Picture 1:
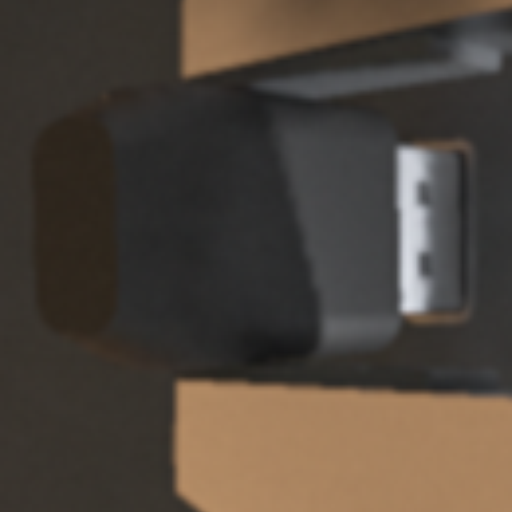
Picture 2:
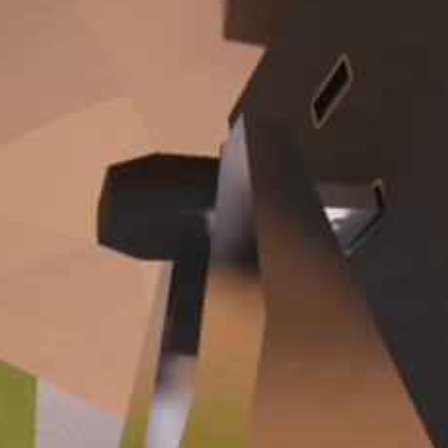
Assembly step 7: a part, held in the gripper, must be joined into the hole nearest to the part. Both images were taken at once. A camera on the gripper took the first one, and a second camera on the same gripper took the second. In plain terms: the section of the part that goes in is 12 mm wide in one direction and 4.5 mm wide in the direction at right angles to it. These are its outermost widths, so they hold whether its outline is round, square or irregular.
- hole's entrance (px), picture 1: (438,231)
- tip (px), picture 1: (437,231)
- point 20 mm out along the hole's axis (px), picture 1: (282,210)
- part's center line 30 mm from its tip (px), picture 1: (180,227)
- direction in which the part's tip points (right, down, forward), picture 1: [0.70, -0.05, 0.71]
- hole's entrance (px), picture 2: (362,218)
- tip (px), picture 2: (360,218)
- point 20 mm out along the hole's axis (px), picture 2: (243,207)
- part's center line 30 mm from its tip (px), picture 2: (169,209)
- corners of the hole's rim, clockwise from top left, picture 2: (379,182), (387,211), (347,252), (340,224)
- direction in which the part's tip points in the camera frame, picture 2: [0.93, 0.07, 0.35]
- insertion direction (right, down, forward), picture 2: [0.91, 0.10, 0.40]
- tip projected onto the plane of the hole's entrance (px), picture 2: (363,219)
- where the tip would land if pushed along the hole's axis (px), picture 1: (440,231)

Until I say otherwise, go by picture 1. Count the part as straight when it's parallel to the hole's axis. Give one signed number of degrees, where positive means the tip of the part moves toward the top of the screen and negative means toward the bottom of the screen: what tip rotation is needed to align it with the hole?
-4

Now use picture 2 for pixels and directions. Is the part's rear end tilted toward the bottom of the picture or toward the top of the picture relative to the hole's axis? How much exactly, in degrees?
down, 2°

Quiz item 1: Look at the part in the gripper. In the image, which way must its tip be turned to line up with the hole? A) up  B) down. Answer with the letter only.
B
